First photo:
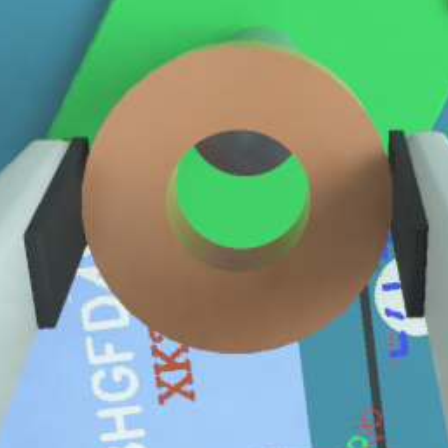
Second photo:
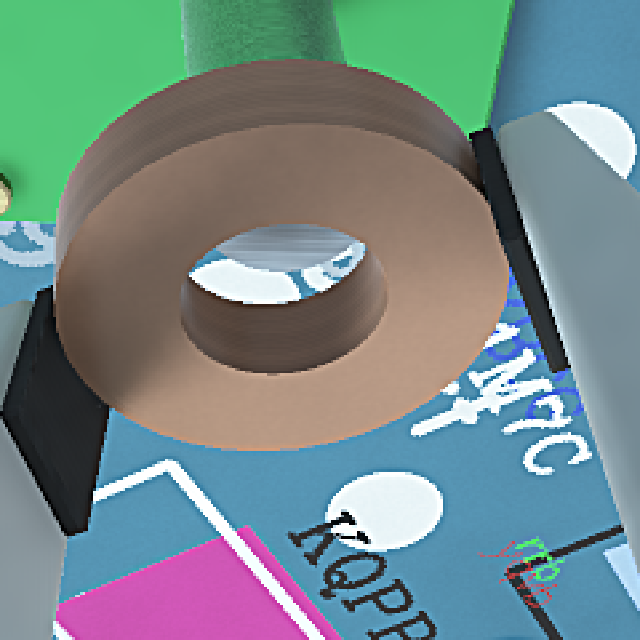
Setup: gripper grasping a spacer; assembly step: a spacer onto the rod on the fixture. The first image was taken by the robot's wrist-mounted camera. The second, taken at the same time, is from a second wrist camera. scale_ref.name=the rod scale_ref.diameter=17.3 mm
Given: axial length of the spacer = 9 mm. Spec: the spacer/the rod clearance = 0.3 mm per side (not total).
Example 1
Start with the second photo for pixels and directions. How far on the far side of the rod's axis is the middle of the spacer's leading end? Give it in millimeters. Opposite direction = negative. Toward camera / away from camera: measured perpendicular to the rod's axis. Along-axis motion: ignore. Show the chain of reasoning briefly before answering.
The second photo: leading end at (273, 232), rod at (287, 203)
The first photo: leading end at (242, 183), rod at (245, 119)
Let g be the gap along the axis, d the offset away from the second photo's camera, and s the offset to the right in the second photo
s ≈ -1.6 mm
In the second photo it looks 2.3 mm out along the axis: 0.62 g + 0.78 d + 0.01 s = 2.3
In the first photo it looks 8.3 mm out along the axis: 0.24 g - 0.97 d + 0.01 s = 8.3
Solving: g = 11.1 mm, d = -5.8 mm
Final answer: -5.8
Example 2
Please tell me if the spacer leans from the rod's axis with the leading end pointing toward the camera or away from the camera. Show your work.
Leading end at (273, 232)
10 mm back along its center line: (285, 313)
If it were straight, that would be at (284, 307)
The difference has a component of 5.5 px away from the camera
At about 8.89 px/mm, that's 5.5 / 8.89 = 0.6 mm
Its tail end leans asin(0.6 / 10) = 3° that way, so its leading end points toward the camera
Final answer: toward
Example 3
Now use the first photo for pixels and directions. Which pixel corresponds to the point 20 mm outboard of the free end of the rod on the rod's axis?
(235, 158)
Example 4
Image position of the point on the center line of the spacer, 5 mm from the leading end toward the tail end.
(240, 193)
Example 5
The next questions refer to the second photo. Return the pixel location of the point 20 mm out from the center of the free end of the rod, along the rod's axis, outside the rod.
(309, 346)
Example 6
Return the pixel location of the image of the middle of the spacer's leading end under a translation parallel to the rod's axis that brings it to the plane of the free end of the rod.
(263, 158)
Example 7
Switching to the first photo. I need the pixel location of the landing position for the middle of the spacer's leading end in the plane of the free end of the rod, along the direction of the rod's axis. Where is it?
(247, 159)
